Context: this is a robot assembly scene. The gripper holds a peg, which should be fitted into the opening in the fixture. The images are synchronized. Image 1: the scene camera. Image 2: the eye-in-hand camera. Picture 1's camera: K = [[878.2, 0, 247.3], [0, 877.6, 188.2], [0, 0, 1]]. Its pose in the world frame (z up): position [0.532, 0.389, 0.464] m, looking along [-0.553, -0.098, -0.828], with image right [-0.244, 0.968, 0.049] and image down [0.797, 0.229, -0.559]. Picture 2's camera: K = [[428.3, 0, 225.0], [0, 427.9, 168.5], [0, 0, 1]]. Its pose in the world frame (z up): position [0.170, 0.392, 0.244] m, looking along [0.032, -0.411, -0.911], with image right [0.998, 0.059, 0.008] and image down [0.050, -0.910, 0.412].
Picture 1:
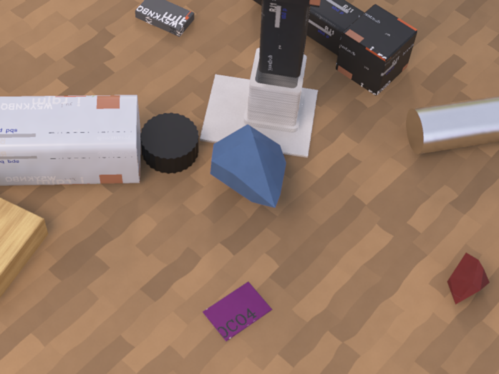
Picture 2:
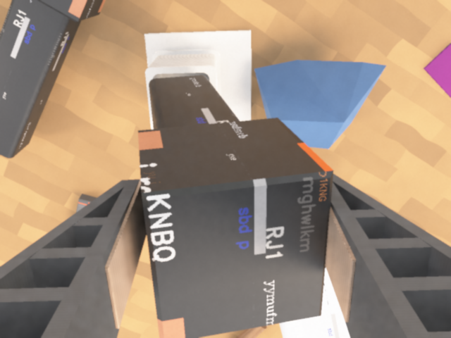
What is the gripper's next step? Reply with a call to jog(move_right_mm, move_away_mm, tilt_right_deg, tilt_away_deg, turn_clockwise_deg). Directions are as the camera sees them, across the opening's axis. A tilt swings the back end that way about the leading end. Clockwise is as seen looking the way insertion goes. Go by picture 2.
jog(0.5, 1.2, -10, 4, 0)
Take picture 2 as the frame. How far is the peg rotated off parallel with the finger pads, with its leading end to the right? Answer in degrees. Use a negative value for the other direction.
-11
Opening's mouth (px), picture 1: (278, 69)
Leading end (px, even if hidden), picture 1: (281, 57)
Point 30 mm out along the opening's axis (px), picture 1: (282, 37)
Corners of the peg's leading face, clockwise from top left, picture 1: (265, 38), (304, 44), (298, 77), (259, 71)
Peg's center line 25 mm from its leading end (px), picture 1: (283, 36)
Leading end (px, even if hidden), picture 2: (180, 105)
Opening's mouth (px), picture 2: (182, 101)
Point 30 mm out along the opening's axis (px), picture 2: (176, 120)
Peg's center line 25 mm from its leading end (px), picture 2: (186, 121)
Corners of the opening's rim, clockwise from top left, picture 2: (151, 74), (209, 72), (211, 127), (157, 128)
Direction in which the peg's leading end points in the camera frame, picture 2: [-0.20, -0.40, 0.89]
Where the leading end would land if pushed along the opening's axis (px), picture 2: (182, 98)
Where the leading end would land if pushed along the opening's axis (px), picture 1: (280, 70)
